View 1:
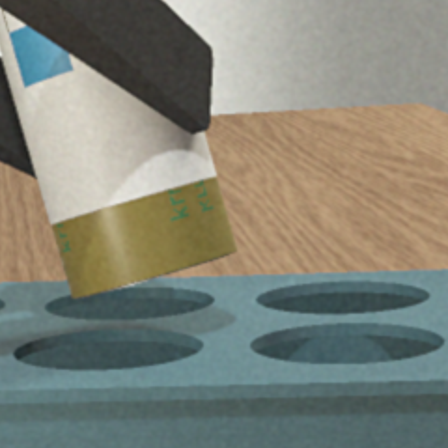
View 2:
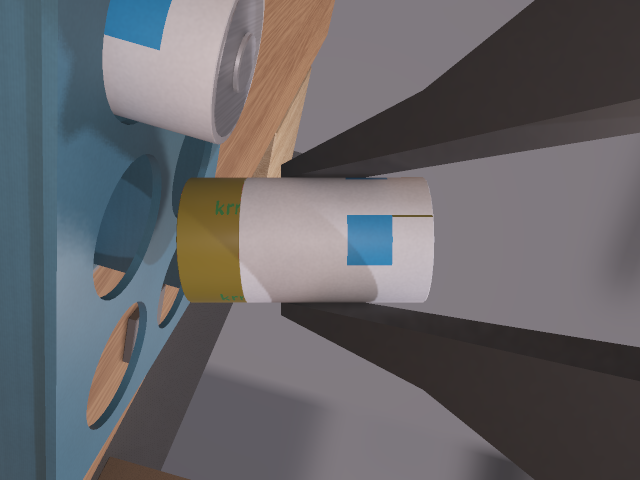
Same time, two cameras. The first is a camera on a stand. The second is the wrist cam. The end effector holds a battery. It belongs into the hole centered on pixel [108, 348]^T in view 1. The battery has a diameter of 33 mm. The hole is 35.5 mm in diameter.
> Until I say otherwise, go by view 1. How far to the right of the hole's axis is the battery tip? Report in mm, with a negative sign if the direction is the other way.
9.5
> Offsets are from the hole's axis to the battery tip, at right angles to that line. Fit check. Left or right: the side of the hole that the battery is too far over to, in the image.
Right
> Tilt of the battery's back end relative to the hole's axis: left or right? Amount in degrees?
left, 13.5°
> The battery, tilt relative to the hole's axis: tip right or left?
right
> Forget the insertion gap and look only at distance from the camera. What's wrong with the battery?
Too far from the camera.
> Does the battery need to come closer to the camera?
Yes.
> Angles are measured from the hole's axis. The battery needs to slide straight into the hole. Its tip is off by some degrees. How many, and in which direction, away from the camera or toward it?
8.8 degrees, toward the camera.
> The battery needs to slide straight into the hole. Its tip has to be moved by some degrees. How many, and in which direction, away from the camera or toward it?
8.8 degrees, away from the camera.
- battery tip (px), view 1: (155, 276)
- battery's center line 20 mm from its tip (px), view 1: (126, 175)
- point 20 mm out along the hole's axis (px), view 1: (103, 242)
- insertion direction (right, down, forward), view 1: [0.05, 0.97, 0.22]
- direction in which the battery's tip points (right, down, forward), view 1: [0.28, 0.96, 0.07]
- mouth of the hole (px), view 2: (131, 227)
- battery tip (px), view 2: (192, 239)
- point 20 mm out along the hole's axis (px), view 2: (213, 251)
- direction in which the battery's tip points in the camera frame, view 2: [-1.00, 0.00, 0.01]
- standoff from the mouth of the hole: 10.8 mm
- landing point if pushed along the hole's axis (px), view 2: (153, 228)
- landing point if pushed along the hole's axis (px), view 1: (157, 331)
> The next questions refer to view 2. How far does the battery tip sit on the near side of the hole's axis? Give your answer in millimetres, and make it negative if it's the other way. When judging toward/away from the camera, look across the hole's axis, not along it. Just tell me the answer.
-16.7
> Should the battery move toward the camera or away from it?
toward
